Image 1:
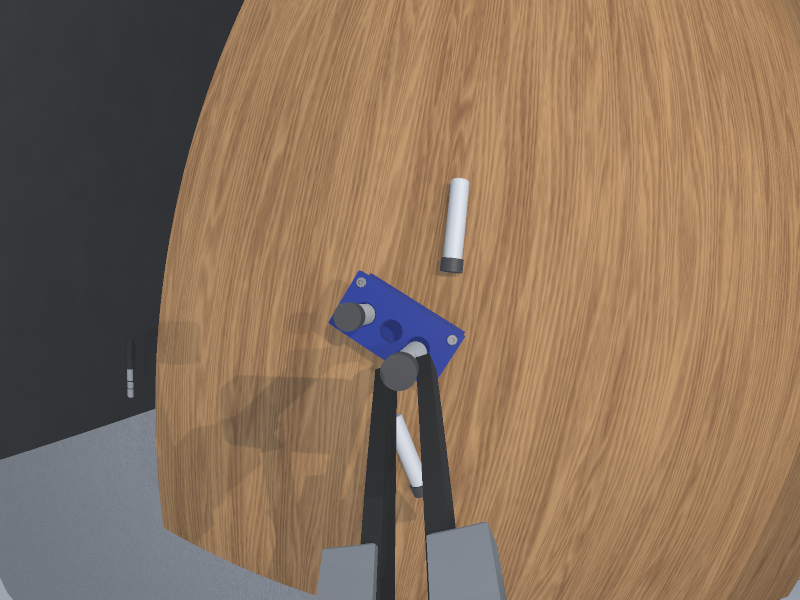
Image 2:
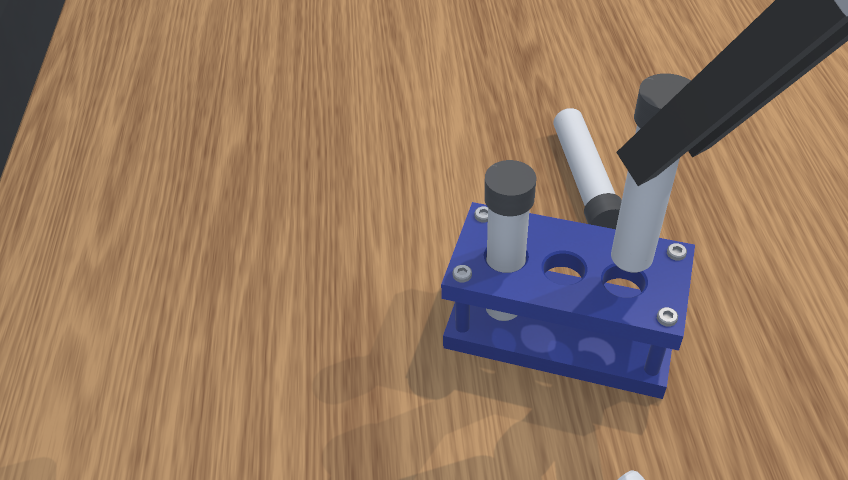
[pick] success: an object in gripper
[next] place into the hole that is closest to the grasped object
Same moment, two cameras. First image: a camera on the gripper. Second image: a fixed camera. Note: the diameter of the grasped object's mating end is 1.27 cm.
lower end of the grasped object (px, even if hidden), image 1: [415, 352]
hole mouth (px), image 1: [417, 348]
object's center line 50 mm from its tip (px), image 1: [403, 367]
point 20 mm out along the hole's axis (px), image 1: [413, 353]
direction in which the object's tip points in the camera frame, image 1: [0.14, 0.01, 0.99]
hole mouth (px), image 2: [624, 279]
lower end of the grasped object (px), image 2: [631, 258]
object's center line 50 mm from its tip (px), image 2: [660, 132]
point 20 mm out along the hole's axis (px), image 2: [633, 237]
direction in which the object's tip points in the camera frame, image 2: [0.03, 0.67, 0.74]
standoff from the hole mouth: 11 mm
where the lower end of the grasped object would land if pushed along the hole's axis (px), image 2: [626, 281]
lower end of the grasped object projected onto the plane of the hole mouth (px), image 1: [418, 349]
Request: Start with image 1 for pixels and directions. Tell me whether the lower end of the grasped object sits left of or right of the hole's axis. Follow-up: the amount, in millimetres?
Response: 0 mm
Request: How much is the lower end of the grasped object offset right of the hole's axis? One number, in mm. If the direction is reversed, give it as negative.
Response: 0
